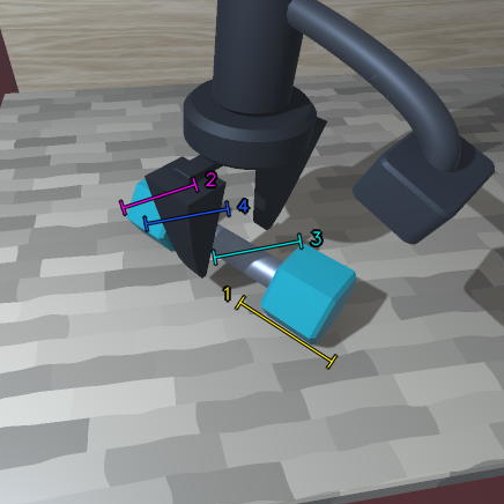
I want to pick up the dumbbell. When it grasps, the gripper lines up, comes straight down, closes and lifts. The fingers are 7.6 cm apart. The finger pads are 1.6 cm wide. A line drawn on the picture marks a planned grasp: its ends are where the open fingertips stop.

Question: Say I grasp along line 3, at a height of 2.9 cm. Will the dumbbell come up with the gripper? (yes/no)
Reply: no
